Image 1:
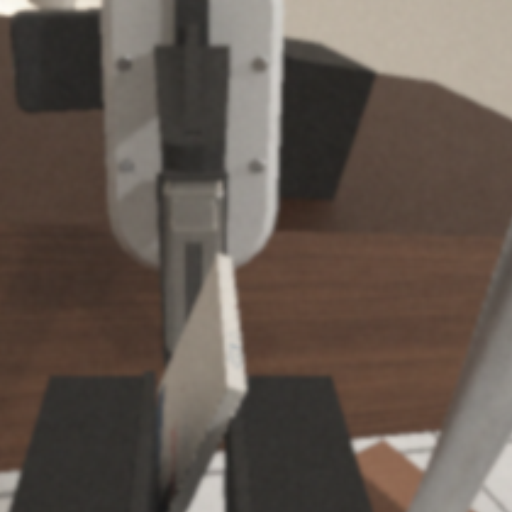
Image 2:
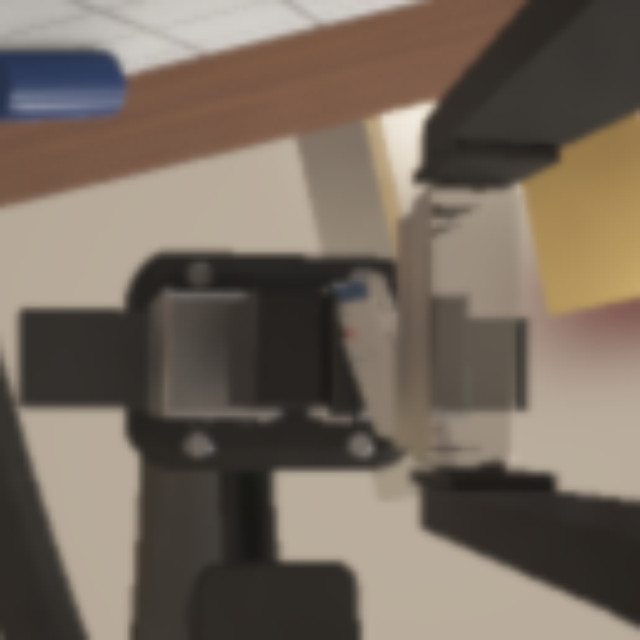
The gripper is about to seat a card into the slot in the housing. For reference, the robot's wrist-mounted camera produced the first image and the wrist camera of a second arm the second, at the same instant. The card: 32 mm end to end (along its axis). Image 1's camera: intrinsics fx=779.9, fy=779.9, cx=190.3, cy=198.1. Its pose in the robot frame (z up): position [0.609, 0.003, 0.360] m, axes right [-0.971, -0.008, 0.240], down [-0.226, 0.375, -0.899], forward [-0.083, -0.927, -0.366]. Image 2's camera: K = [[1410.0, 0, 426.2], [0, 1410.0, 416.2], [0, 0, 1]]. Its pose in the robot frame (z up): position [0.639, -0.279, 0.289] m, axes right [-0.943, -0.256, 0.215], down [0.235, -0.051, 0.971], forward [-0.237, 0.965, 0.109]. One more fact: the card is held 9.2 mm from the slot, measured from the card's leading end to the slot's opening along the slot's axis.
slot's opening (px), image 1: (193, 313)
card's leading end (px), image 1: (193, 324)
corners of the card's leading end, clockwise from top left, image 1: (217, 252), (231, 257), (172, 390), (159, 386)
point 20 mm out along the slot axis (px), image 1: (194, 384)
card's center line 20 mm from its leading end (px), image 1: (194, 407)
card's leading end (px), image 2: (405, 360)
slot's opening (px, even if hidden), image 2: (422, 333)
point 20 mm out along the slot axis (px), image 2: (387, 338)
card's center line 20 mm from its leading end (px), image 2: (373, 360)
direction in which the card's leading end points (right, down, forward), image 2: [0.25, 0.04, -0.97]
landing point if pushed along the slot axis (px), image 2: (421, 358)
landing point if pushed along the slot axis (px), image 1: (193, 295)
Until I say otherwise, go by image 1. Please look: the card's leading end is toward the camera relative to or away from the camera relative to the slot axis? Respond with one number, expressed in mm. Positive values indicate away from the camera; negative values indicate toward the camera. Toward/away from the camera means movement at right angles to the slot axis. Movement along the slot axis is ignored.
-3.2
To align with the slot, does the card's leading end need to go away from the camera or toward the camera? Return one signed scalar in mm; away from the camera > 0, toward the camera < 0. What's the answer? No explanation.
+3.2
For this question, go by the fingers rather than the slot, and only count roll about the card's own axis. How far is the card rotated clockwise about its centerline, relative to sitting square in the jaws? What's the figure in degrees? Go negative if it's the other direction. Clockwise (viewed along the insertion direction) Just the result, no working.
+21
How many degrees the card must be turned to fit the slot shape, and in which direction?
21° counterclockwise
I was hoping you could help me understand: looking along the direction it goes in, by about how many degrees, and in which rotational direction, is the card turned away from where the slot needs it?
21° clockwise
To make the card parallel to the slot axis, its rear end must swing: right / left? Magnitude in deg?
0°
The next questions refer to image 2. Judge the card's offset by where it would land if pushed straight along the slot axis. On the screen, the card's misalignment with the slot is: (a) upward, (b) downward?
(b) downward
